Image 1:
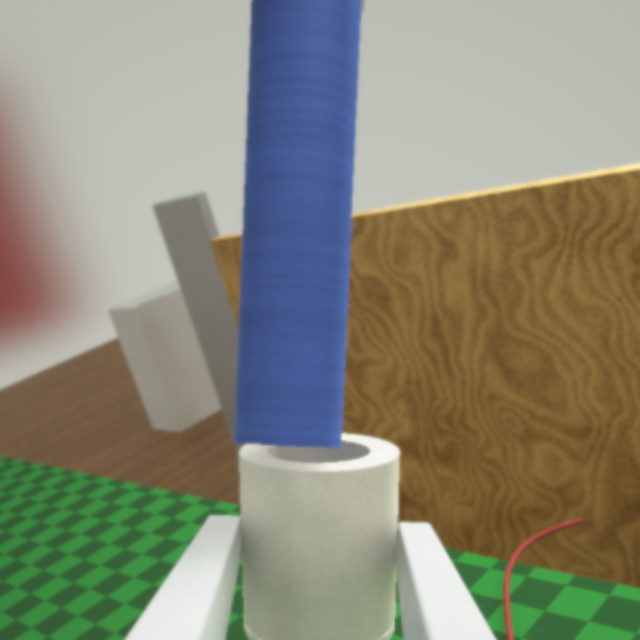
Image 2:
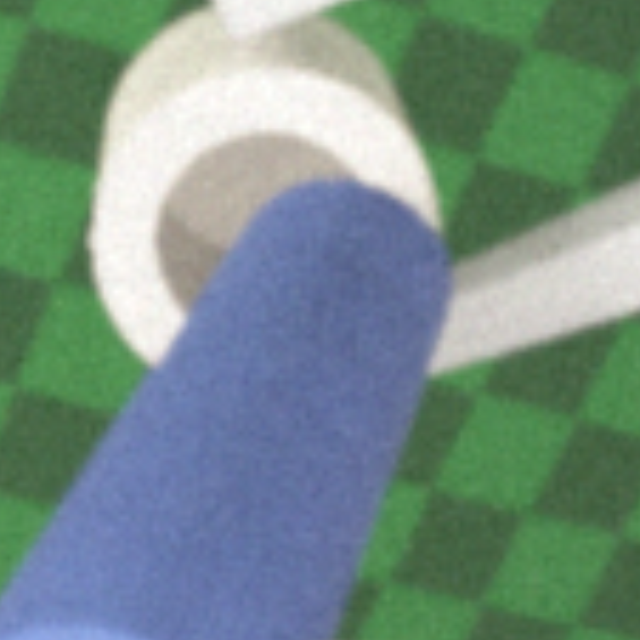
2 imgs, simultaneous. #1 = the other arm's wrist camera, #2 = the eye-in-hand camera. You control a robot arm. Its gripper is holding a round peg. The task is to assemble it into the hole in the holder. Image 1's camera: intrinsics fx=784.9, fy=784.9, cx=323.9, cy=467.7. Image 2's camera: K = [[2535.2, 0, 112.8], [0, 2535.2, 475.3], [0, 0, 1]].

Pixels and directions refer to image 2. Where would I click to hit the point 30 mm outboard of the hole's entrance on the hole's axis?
(276, 332)
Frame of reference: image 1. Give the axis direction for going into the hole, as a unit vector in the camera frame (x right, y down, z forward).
[0.00, 0.97, 0.26]
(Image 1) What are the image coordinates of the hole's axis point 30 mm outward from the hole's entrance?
(319, 299)
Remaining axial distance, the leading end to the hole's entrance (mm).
2 mm
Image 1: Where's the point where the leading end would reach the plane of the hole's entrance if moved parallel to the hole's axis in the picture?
(288, 456)
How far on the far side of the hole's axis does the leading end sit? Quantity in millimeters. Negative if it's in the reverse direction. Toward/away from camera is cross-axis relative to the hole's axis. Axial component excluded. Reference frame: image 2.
5
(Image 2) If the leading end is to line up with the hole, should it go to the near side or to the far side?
Near side
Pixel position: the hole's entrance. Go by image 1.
(319, 450)
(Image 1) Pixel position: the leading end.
(287, 444)
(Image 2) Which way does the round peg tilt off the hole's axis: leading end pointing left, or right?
Right
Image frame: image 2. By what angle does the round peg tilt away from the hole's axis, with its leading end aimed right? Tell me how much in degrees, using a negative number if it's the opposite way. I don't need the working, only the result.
12
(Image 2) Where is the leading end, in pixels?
(340, 285)
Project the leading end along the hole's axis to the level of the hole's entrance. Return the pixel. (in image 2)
(338, 279)
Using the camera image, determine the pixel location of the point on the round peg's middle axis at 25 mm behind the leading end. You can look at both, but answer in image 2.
(295, 375)
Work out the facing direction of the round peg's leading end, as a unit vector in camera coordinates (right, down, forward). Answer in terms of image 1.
[-0.04, 1.00, 0.05]
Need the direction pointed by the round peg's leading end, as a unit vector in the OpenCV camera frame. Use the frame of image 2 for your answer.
[0.23, -0.37, 0.90]
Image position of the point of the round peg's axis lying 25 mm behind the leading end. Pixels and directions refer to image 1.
(293, 316)
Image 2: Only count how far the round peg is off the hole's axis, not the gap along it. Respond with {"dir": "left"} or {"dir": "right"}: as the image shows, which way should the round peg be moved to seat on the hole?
{"dir": "left"}
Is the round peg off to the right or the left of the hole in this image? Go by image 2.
The right
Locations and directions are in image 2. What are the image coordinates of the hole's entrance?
(265, 240)
